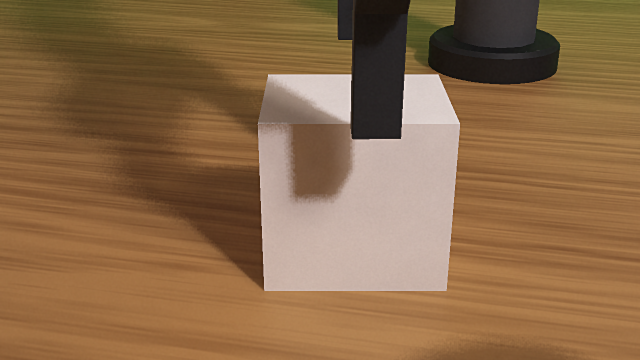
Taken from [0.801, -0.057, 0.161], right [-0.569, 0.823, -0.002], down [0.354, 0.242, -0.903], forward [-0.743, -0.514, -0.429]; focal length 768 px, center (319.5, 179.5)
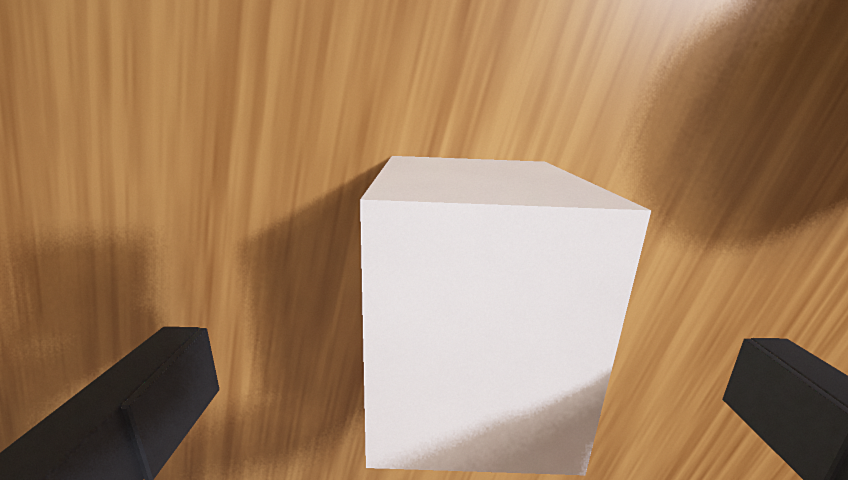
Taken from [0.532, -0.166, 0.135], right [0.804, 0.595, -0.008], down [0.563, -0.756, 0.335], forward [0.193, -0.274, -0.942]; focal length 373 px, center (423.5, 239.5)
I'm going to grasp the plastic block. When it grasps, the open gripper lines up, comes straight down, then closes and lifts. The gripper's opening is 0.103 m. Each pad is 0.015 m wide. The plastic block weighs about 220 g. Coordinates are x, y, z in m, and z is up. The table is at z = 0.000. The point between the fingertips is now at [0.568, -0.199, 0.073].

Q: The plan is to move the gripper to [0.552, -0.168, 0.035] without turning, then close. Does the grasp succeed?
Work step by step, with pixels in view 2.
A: Open fingertips: [289, 161] and [677, 168]
Their height above the table: 0.035 m
Way in: clear.
The fingers overlap it by 0.032 m from their tips.
Width at the pads: 0.054 m
Once gripped, the pads press on it head-on.
Weight: about 220 g
Center of mass: [471, 287], 0.034 m horizontally from the middle of where it's gripped
The pads can hold that.
Answer: Yes

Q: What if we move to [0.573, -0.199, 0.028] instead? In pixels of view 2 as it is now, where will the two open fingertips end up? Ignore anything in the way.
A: [306, 276] and [631, 282]

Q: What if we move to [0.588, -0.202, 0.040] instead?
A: [331, 328] and [681, 335]

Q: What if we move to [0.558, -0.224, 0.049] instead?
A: [191, 345] and [565, 352]
